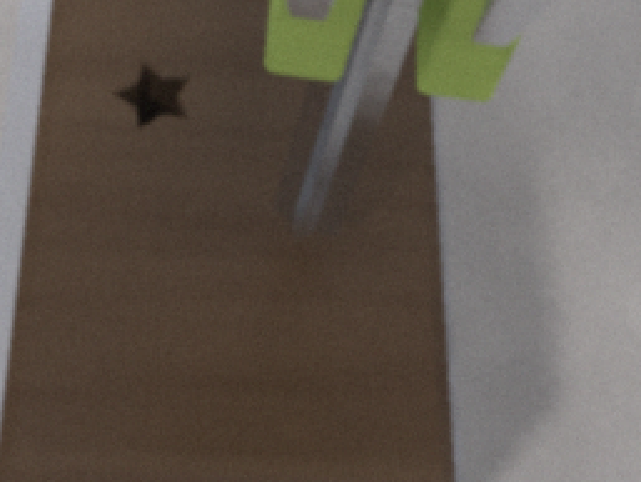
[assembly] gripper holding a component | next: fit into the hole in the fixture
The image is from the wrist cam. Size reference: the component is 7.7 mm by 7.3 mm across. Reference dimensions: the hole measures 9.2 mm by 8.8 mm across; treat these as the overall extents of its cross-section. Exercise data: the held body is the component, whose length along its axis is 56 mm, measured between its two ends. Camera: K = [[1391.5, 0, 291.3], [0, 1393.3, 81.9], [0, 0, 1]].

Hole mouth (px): [154, 94]
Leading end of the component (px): [308, 214]
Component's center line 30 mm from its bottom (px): [358, 60]
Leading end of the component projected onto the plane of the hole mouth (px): [302, 240]
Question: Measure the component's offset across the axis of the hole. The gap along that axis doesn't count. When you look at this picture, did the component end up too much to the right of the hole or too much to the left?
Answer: right
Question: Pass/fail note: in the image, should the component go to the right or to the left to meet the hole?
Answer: To the left
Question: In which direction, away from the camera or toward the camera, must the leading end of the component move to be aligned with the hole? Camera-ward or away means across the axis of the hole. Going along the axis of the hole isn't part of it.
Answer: Away
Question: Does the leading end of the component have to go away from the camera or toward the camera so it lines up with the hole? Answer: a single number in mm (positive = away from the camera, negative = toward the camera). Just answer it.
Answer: 17
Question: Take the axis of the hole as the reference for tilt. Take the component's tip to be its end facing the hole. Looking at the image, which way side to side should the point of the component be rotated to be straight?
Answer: Right
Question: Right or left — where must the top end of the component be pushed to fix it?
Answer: It must be pushed to the left.
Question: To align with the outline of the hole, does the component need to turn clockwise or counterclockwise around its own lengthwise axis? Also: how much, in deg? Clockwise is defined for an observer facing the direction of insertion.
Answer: Counterclockwise, 4°
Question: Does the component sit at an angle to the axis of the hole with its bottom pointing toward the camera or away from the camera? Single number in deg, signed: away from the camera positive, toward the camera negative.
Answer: 0
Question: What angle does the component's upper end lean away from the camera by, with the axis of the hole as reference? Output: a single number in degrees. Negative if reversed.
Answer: 0
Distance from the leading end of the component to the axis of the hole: 26 mm
